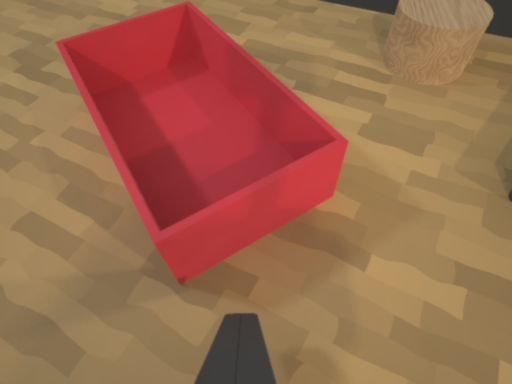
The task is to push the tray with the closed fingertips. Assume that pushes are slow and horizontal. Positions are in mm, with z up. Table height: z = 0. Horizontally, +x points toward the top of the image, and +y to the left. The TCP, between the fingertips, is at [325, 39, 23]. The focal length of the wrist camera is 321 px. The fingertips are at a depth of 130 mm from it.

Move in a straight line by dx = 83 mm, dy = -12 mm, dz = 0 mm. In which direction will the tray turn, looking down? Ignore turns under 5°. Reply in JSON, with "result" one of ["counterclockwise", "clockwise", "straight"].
{"result": "counterclockwise"}

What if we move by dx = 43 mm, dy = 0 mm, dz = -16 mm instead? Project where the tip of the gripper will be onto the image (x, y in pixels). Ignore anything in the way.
[246, 241]

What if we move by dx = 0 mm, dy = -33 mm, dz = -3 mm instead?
[323, 320]

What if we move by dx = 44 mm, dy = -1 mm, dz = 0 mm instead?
[245, 225]

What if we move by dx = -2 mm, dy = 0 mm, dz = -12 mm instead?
[243, 330]

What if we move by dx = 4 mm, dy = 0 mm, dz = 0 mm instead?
[242, 308]
